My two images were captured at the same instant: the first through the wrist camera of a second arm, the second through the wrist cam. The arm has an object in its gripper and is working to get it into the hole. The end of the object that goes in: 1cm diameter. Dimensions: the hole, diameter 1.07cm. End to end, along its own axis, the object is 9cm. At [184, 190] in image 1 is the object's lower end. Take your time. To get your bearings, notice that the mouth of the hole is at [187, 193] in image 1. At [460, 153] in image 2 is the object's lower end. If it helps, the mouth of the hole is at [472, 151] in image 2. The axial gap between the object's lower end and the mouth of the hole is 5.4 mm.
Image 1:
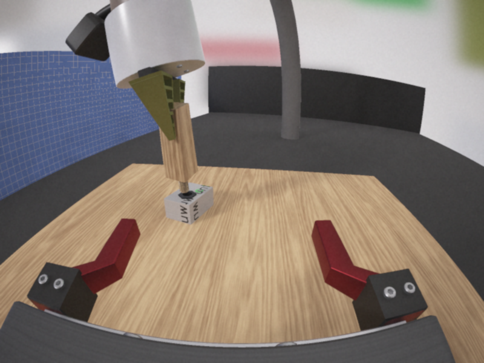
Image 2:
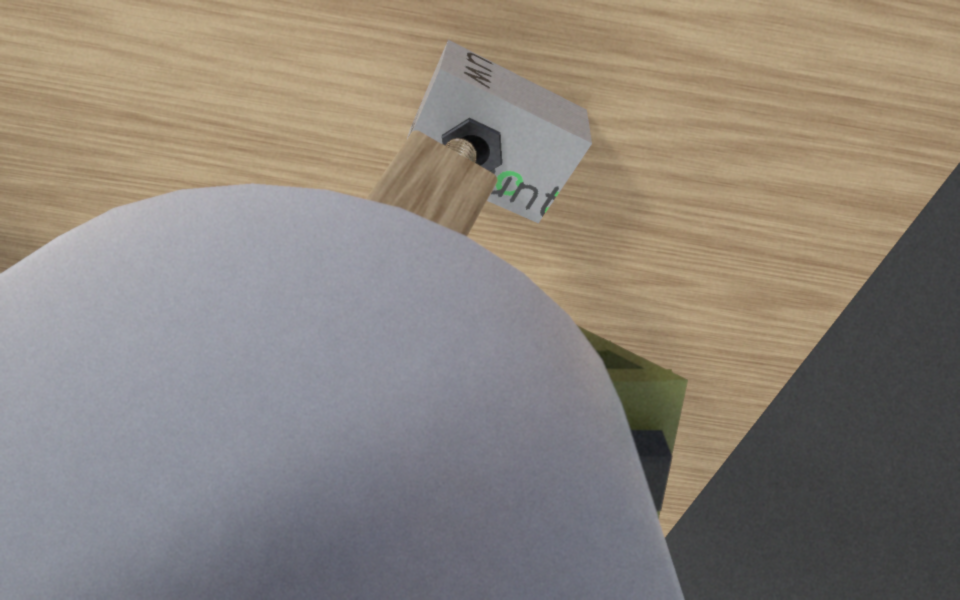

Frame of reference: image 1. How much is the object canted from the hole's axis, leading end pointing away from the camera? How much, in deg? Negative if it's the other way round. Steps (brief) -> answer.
If it were straight, the object would be seen about 66° from end-on
It's seen about 55° from end-on
Its back end leans 66 - 55 = 11° nearer to the camera, so its leading end points further from the camera
Final answer: 11

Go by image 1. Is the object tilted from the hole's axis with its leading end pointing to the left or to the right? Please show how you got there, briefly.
Leading end at [184, 190]
50 mm back along its center line: [178, 146]
If it were straight, that would be at [181, 143]
The difference has a component of 3.3 px to the left
At about 1.04 px/mm, that's 3.3 / 1.04 = 3.2 mm
Its back end leans asin(3.2 / 50) = 4° that way, so its leading end points to the right
Final answer: right

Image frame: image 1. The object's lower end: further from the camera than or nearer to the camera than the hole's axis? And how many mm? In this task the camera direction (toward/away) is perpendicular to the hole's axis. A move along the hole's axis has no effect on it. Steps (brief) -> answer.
Image 1: leading end at [184, 190], hole at [187, 193]
Image 2: leading end at [460, 153], hole at [472, 151]
Let g be the gap along the axis, d the offset away from image 1's camera, and s the offset to the right in image 1
s ≈ -2.6 mm
In image 1 it looks 3.9 mm out along the axis: 0.91 g + 0.42 d = 3.9
In image 2 it looks -3.2 mm across the axis (right is positive): 0.94 d + 0.33 s = -3.2
Solving: g = 5.4 mm, d = -2.5 mm
Final answer: nearer, 2.5 mm
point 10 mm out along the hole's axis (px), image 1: [186, 185]
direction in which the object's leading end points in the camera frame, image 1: [0.00, 0.83, 0.56]
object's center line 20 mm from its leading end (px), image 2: [439, 188]
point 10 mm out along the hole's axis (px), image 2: [469, 168]
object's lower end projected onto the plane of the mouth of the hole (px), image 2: [462, 144]
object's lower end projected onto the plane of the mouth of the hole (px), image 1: [184, 195]
